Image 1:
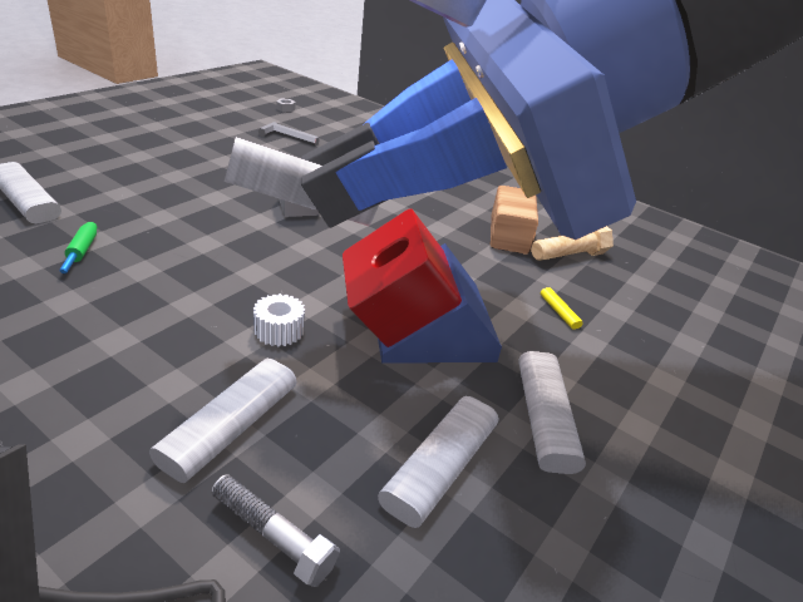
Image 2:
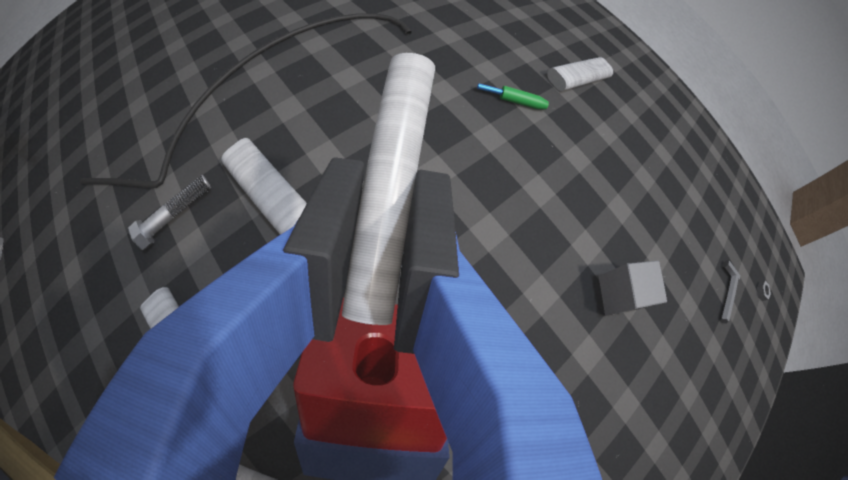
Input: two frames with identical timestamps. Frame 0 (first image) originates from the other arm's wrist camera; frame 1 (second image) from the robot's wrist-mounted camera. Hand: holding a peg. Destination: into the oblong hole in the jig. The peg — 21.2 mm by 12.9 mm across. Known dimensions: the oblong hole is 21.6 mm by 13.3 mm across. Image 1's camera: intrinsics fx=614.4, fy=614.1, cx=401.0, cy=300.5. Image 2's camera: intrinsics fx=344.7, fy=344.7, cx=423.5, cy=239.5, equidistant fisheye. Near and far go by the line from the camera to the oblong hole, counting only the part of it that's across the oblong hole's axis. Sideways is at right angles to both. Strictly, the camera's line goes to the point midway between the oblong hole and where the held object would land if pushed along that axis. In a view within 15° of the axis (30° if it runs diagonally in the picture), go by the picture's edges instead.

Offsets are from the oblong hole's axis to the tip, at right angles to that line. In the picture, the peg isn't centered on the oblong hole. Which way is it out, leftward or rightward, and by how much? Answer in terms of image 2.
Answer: Leftward, 3.9 mm

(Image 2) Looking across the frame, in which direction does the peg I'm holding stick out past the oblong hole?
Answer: To the left.

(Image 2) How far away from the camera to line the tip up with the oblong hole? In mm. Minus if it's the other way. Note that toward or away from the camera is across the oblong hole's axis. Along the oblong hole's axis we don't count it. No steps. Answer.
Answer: 9.9

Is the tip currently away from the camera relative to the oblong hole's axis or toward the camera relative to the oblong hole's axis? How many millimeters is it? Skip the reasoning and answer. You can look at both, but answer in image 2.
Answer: Toward, 9.9 mm

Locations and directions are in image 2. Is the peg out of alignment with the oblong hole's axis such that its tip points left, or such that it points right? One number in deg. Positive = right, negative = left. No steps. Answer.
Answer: -1.7

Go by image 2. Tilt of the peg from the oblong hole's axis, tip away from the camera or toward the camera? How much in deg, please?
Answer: Toward, 33.8 degrees
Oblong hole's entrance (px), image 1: (390, 252)
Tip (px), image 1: (374, 206)
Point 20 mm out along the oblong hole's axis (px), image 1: (367, 225)
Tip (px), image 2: (367, 315)
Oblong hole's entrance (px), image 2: (376, 357)
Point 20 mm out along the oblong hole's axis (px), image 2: (381, 315)
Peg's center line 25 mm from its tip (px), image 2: (382, 221)
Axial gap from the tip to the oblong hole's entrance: 28.7 mm
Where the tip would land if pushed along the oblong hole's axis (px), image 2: (362, 379)
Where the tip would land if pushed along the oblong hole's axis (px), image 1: (406, 246)
